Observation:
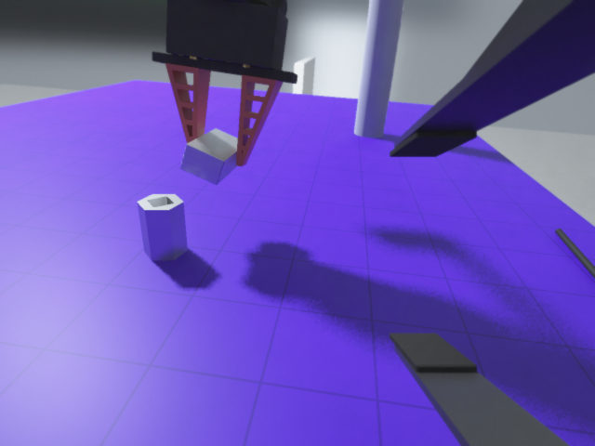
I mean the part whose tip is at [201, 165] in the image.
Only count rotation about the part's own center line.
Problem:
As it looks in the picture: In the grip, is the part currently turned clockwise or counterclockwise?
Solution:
clockwise

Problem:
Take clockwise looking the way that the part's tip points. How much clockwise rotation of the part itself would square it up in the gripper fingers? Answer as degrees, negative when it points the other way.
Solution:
15

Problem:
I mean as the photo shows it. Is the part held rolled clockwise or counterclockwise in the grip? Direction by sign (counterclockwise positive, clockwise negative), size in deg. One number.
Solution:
-15

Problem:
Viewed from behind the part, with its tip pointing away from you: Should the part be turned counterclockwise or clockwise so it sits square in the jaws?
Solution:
clockwise
